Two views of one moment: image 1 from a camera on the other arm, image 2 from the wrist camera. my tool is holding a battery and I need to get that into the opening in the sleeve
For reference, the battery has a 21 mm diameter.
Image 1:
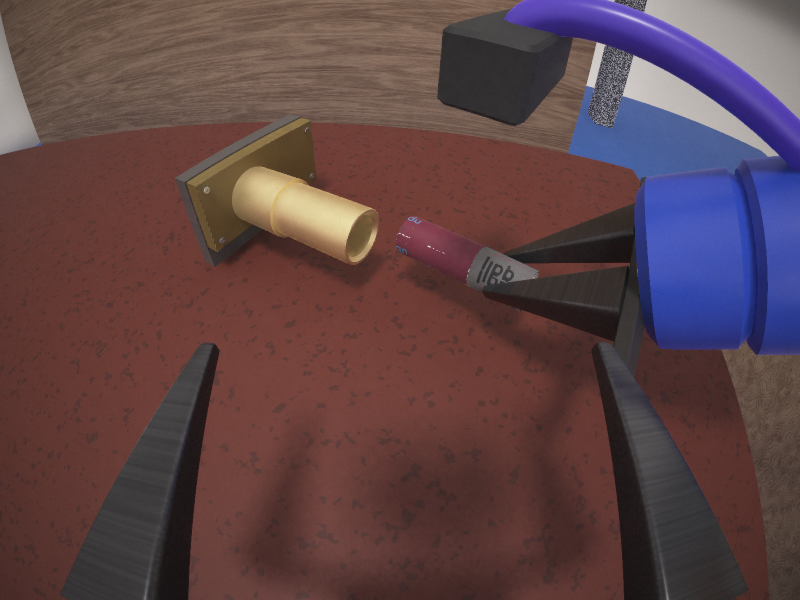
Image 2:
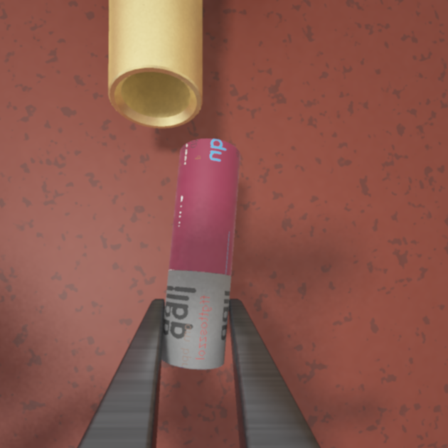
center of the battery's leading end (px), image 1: (407, 234)
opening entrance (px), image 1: (363, 237)
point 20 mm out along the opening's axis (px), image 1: (397, 251)
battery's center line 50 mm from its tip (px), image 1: (492, 273)
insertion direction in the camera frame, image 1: [-0.86, -0.40, 0.32]
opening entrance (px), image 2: (156, 103)
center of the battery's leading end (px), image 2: (210, 154)
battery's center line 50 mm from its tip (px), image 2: (197, 298)
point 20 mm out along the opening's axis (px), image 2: (156, 162)
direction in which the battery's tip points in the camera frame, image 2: [0.09, -0.99, 0.08]
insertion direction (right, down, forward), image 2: [0.00, -1.00, 0.03]
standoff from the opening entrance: 15 mm
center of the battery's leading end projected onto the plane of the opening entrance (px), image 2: (209, 112)
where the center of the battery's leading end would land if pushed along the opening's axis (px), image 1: (383, 224)

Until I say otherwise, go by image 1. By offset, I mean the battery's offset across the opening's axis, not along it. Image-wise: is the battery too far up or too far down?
Too far up

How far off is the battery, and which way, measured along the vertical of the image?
10 mm toward the top

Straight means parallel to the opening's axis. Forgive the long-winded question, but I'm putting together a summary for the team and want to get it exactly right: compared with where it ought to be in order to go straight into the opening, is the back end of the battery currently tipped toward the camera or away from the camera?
Toward

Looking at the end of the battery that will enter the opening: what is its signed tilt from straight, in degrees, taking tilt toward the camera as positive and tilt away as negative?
-5°

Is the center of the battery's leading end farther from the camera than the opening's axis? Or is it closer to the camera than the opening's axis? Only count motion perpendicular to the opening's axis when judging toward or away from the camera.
farther

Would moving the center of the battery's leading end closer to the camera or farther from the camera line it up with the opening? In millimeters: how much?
closer, 16 mm

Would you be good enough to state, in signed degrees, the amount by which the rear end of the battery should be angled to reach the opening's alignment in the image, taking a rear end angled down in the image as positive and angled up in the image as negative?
-2°
